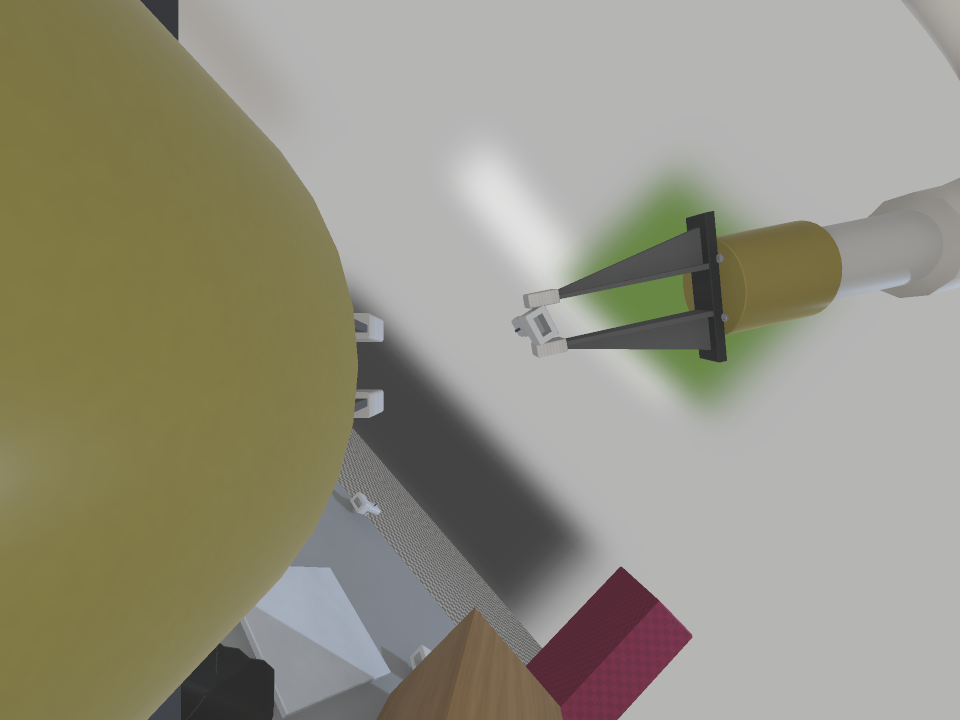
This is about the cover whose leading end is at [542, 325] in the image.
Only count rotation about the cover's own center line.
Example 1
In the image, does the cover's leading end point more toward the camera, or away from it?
toward
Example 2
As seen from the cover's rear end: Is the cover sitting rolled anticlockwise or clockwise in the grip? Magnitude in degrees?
18 degrees clockwise
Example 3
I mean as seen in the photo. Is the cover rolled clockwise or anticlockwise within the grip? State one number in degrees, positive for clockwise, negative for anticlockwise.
-18
